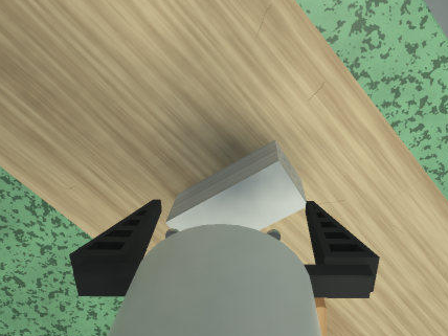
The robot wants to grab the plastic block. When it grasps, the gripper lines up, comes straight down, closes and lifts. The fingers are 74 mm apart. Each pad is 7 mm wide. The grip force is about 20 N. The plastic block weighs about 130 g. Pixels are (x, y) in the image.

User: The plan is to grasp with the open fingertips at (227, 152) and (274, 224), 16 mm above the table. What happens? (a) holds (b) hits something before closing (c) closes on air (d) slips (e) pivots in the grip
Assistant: a
